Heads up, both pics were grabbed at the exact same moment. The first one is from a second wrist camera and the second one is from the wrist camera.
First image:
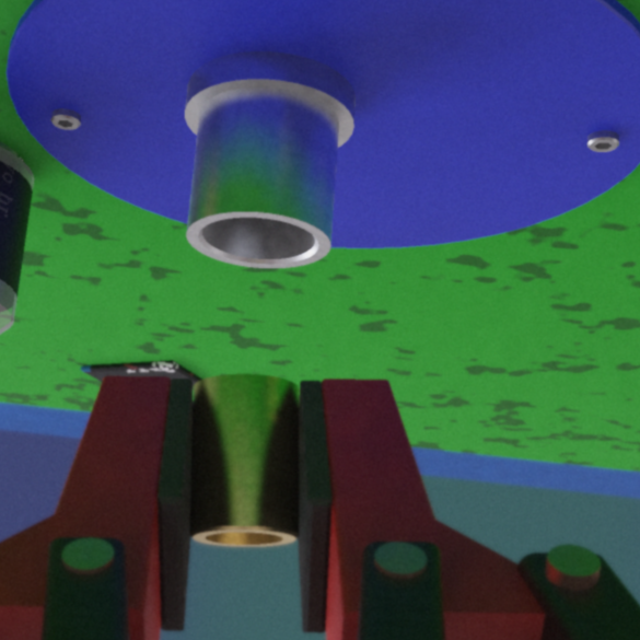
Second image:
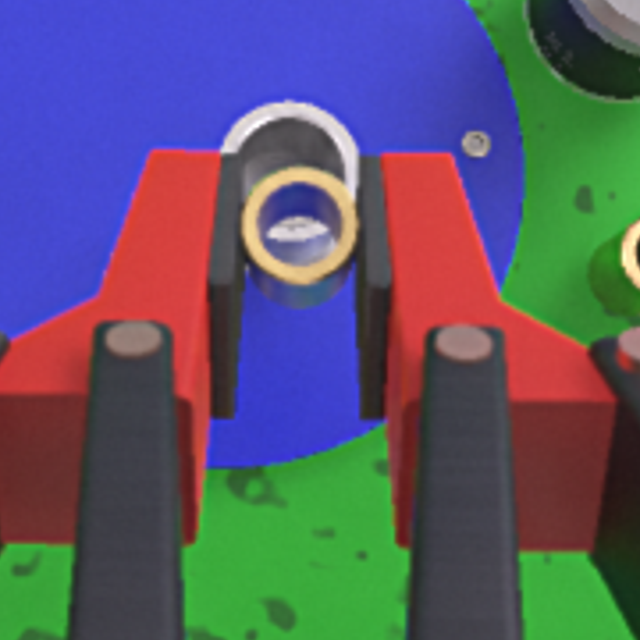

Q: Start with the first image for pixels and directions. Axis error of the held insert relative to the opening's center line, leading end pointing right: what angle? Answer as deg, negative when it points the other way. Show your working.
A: Leading end at (246, 388)
10 mm back along its center line: (245, 472)
If it were straight, that would be at (238, 472)
The difference has a component of 6.4 px right
At about 8.73 px/mm, that's 6.4 / 8.73 = 0.7 mm
Its tail end leans asin(0.7 / 10) = 4° that way, so its leading end points left
Answer: -4
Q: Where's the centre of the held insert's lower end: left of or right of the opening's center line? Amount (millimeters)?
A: 0.1 mm right
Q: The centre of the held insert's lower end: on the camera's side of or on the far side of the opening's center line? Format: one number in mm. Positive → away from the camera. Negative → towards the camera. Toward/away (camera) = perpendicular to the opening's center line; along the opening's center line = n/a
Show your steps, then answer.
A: The first image: leading end at (246, 388), opening at (258, 241)
The second image: leading end at (299, 255), opening at (289, 170)
Let g be the gap along the axis, d the offset away from the first image's camera, and s the offset to the right in the first image
s ≈ 0.1 mm
In the first image it looks 17.2 mm out along the axis: 0.93 g + 0.38 d = 17.2
In the second image it looks -9.1 mm out along the axis: 0.26 g + 0.94 d - 0.22 s = -9.1
Solving: g = 25.3 mm, d = -16.7 mm
Answer: -16.7
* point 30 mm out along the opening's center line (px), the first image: (239, 458)
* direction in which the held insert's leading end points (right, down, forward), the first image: [0.01, -0.96, 0.29]
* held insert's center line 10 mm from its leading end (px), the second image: (299, 238)
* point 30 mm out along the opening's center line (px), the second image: (307, 104)
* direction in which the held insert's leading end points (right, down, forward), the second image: [0.01, 0.27, 0.96]
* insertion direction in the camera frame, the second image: [-0.07, 0.27, 0.96]
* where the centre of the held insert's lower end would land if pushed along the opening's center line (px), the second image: (284, 291)
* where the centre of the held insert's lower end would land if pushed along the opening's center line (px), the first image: (263, 190)
